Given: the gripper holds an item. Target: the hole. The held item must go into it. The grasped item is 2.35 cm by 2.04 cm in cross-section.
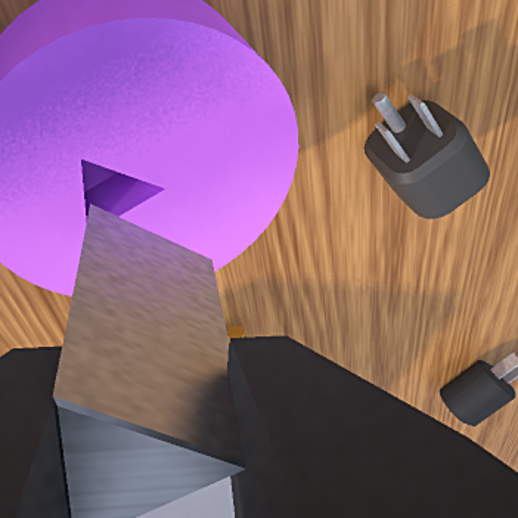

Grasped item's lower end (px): [134, 260]
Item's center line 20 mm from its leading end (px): [131, 346]
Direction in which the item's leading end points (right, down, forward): [-0.08, -0.41, 0.91]
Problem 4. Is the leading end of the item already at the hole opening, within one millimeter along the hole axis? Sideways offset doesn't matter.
No
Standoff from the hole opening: 40 mm
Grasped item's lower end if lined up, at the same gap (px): [138, 319]
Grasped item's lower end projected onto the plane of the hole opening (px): [107, 142]
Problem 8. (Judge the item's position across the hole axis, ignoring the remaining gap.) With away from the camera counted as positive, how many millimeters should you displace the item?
16 mm
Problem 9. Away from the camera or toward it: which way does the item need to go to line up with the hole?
away
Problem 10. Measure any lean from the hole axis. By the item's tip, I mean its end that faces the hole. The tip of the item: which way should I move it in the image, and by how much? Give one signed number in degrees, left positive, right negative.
8.7°
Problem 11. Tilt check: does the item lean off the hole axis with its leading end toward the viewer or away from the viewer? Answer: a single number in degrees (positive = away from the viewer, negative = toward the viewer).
10.9
